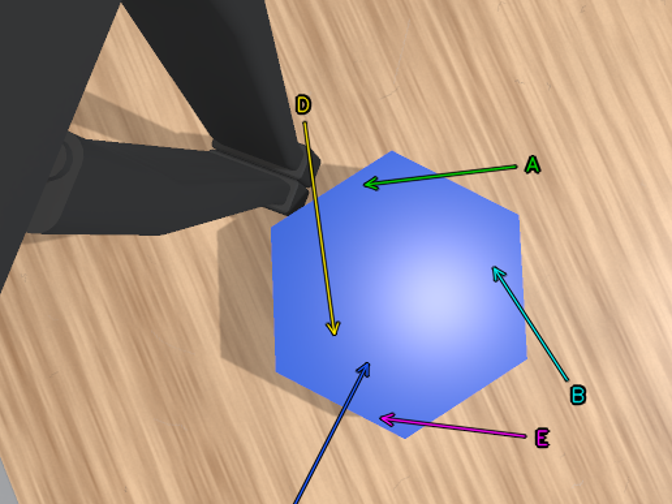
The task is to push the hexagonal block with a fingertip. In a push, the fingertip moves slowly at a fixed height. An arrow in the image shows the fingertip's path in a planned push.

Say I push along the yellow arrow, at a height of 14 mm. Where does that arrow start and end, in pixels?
From (304, 122) to (334, 334)

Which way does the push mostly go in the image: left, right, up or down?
down

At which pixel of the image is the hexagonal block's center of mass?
(402, 293)

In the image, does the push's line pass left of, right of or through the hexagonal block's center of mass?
Left of it

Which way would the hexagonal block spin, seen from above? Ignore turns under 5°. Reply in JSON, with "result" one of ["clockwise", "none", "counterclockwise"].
{"result": "counterclockwise"}
